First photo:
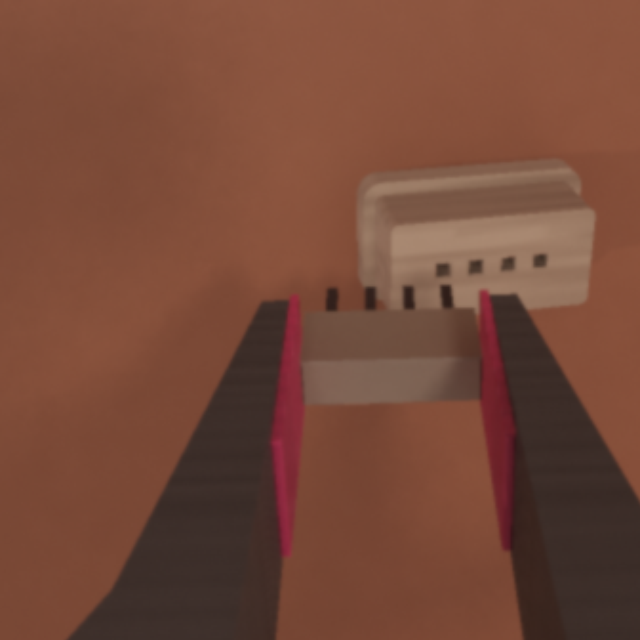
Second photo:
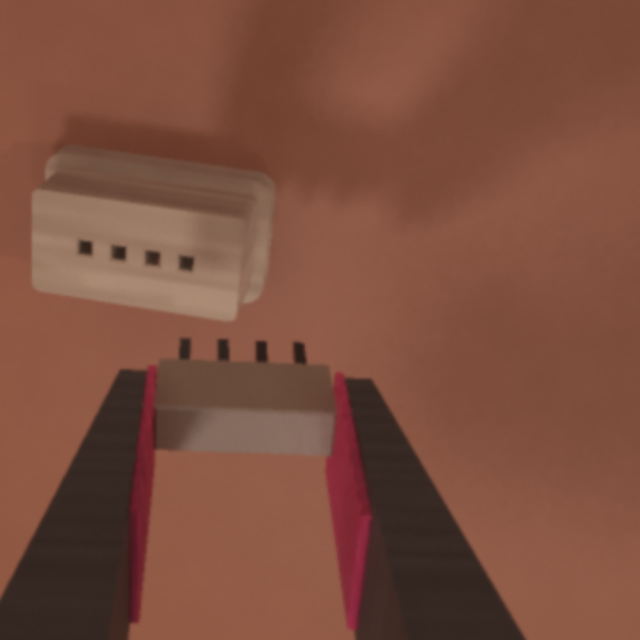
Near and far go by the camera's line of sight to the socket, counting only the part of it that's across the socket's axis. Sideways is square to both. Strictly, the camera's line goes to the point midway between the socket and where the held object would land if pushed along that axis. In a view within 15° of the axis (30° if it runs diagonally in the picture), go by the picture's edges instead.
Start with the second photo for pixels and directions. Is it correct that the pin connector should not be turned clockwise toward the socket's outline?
No
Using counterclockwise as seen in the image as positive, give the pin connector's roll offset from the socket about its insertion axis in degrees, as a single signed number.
1.9
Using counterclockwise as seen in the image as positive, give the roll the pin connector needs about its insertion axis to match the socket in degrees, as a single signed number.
-1.9
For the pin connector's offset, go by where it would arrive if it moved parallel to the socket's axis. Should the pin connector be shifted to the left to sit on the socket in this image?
Yes
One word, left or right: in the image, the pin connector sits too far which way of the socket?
right
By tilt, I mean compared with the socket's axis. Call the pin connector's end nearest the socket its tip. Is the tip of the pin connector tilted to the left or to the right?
The tip is tilted to the left.
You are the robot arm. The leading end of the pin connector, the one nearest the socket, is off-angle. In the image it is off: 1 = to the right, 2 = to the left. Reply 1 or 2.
2
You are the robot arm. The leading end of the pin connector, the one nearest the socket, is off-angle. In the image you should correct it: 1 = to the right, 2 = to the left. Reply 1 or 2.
1
